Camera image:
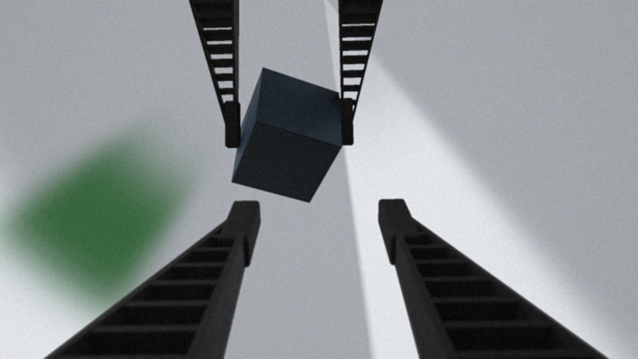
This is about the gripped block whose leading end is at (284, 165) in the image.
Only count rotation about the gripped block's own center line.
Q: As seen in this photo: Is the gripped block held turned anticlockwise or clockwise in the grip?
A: Clockwise
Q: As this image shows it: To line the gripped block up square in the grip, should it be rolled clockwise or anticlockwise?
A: Anticlockwise
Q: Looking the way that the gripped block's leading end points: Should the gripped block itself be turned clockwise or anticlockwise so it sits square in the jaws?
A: Clockwise
